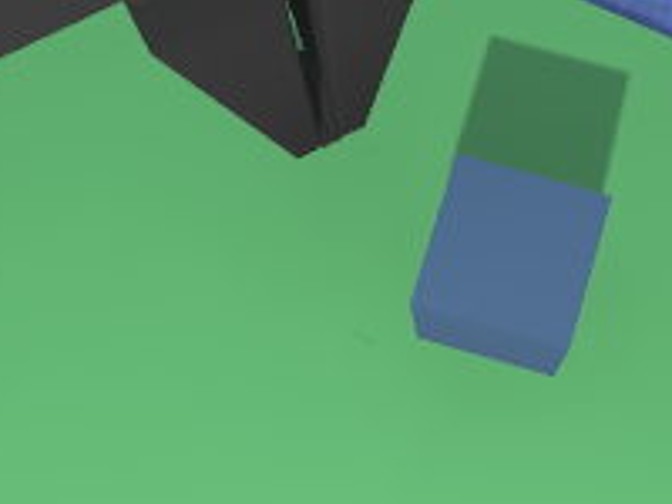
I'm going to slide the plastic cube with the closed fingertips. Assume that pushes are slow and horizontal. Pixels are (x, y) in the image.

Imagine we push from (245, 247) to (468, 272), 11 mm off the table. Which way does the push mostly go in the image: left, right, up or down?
right

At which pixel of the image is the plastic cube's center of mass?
(508, 271)

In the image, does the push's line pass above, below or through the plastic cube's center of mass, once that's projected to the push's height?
Through it

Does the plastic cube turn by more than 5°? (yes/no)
no
